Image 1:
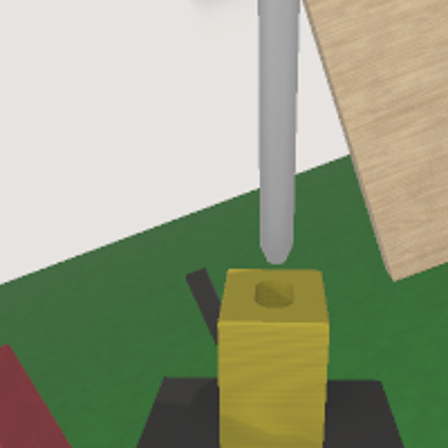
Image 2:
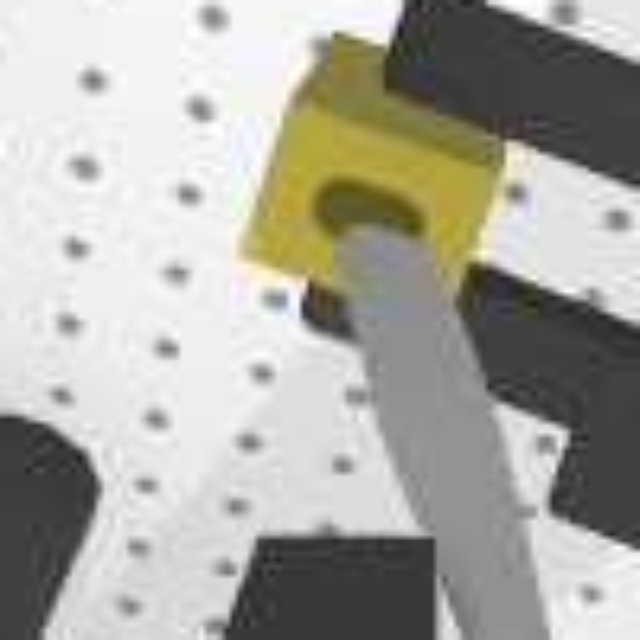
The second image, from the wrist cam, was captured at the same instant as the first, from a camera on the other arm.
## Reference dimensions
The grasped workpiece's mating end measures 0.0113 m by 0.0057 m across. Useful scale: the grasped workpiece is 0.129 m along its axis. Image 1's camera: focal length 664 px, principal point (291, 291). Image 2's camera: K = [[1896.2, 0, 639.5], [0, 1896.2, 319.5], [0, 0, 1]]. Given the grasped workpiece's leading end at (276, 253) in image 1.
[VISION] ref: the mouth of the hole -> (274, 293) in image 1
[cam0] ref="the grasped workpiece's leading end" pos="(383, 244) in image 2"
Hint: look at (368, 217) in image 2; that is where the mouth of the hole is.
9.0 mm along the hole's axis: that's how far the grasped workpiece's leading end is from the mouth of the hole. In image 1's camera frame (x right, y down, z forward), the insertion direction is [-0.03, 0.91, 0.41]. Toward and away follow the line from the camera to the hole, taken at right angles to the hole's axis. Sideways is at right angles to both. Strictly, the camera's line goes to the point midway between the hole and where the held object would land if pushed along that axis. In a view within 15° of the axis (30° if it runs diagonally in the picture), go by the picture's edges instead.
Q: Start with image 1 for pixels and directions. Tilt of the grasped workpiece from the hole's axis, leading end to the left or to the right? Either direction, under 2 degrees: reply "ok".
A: ok
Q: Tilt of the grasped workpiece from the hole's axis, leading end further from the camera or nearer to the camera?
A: further
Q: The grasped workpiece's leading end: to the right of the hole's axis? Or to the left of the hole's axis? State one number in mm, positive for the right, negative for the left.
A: 0.3
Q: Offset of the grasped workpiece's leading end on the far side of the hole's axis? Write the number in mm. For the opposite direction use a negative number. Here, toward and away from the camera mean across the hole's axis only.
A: -2.5
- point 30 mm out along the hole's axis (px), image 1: (277, 134)
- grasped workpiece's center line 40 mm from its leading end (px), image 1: (279, 22)
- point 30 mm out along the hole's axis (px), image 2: (337, 298)
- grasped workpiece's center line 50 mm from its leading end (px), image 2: (447, 450)
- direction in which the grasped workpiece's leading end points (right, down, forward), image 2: [-0.23, -0.38, 0.89]
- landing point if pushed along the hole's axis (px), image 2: (390, 222)
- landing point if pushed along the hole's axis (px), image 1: (275, 299)
